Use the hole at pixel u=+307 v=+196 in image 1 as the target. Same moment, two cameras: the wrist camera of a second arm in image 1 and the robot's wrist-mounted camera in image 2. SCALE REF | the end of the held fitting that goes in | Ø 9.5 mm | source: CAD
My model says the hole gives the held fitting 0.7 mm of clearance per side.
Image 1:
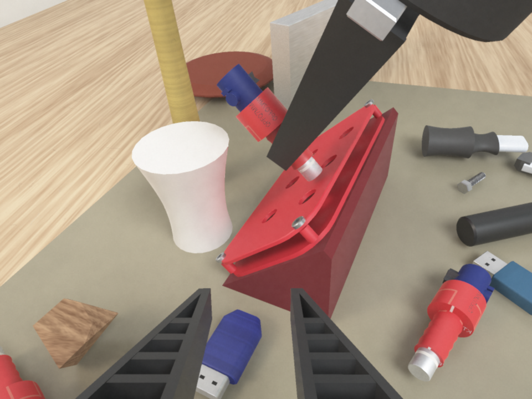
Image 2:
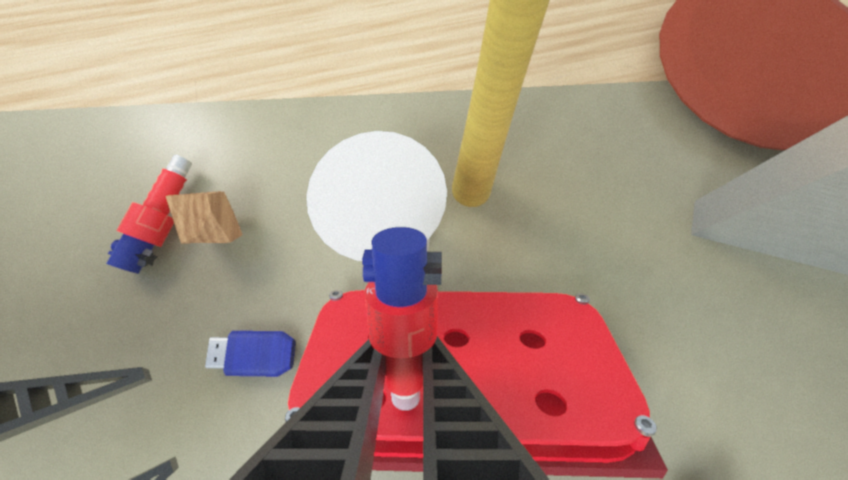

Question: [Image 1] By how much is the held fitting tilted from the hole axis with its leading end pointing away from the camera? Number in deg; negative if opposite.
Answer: 0
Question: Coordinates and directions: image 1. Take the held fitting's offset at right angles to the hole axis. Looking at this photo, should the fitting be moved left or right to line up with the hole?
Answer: It should be moved left.
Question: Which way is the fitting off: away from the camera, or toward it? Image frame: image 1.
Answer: away
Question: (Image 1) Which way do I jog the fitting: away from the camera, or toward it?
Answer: toward
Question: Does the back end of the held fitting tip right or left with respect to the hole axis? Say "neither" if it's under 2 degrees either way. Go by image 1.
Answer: neither
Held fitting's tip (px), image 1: (315, 175)
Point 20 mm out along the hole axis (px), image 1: (279, 166)
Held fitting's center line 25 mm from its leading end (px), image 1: (282, 137)
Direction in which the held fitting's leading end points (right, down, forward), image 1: [0.66, 0.72, 0.22]
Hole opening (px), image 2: (371, 397)
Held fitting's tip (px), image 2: (405, 398)
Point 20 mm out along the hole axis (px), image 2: (366, 358)
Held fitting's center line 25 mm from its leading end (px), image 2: (403, 346)
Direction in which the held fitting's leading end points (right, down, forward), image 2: [0.01, 0.85, 0.53]
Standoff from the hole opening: 3.3 mm
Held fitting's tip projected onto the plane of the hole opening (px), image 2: (406, 404)
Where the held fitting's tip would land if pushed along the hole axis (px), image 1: (319, 180)
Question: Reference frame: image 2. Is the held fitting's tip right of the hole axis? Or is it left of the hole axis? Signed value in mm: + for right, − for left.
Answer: 11.9
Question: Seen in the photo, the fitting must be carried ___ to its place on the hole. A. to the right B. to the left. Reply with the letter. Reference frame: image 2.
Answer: B
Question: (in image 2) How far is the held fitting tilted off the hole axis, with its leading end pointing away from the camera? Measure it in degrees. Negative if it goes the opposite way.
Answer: 0
